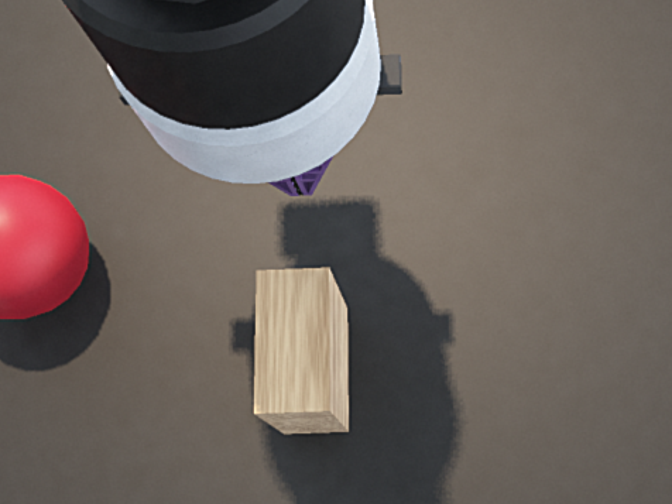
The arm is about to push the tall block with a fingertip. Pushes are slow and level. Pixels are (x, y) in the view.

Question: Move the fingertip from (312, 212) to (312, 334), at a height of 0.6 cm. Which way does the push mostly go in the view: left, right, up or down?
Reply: down

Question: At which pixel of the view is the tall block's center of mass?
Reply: (305, 356)

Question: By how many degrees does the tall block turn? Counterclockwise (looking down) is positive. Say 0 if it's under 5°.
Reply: 0
